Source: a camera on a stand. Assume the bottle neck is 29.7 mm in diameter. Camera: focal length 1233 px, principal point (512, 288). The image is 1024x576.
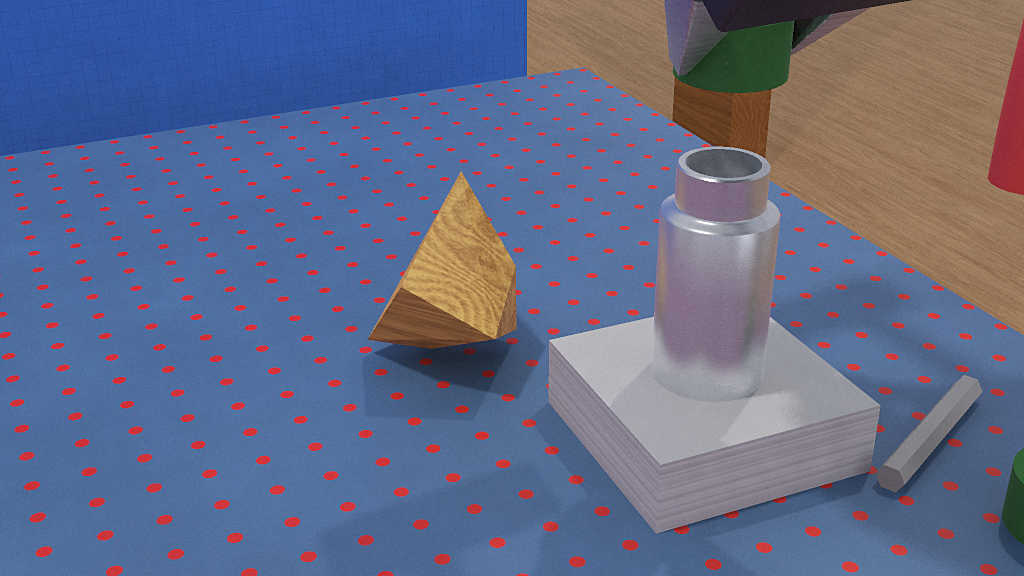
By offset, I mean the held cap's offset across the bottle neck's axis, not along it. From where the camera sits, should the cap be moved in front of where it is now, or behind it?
in front
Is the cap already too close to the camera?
No
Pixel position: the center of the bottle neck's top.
(723, 163)
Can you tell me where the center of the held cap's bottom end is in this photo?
(730, 74)
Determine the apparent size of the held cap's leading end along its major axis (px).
115
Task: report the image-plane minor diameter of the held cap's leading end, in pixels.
35
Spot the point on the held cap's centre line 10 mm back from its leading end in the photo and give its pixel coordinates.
(732, 43)
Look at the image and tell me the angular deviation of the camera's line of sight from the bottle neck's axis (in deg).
68
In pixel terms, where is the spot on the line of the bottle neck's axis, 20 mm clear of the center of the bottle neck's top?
(728, 103)
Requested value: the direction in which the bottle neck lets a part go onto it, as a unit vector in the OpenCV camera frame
[0.01, 0.88, 0.47]
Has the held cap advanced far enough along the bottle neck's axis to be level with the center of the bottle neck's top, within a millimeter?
No
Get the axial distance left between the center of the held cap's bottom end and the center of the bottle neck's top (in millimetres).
27
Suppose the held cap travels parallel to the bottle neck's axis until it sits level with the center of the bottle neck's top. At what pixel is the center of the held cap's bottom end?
(723, 155)
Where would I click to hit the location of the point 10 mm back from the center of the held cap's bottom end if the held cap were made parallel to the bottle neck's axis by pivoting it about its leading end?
(732, 43)
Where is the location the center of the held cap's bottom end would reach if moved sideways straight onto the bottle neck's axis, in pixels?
(729, 81)
